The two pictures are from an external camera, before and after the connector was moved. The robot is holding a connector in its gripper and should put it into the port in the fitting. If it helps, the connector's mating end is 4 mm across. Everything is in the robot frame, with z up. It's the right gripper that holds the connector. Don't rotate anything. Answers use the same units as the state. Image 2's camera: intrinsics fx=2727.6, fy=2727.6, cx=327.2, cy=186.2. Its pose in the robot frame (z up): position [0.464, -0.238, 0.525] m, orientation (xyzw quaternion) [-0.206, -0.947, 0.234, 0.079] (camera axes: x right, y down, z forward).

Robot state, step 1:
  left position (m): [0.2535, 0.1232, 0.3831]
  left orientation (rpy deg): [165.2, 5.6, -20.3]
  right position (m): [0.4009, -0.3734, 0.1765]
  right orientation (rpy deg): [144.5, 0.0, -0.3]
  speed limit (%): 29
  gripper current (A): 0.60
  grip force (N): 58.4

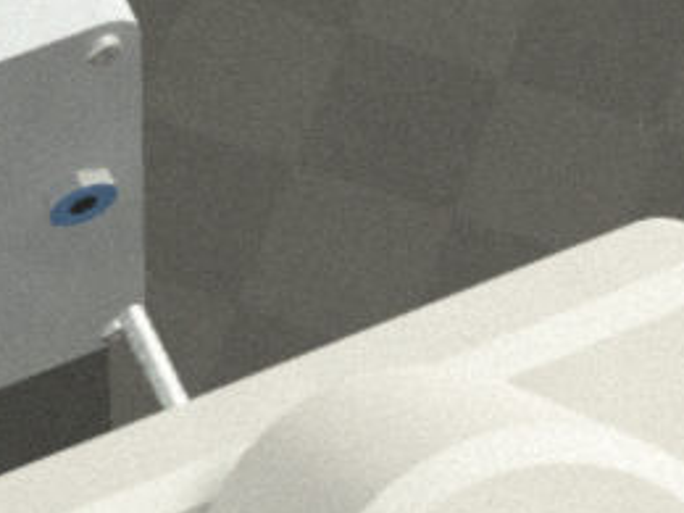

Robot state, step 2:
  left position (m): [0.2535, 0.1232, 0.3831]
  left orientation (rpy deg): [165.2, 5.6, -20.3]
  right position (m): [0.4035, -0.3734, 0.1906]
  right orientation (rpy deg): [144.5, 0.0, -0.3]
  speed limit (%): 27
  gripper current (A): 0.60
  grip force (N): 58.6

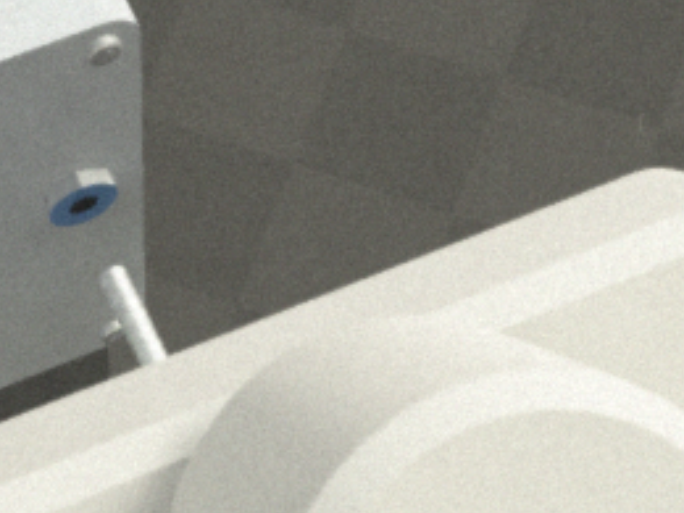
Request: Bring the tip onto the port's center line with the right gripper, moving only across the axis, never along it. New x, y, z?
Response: [0.4031, -0.3734, 0.1921]
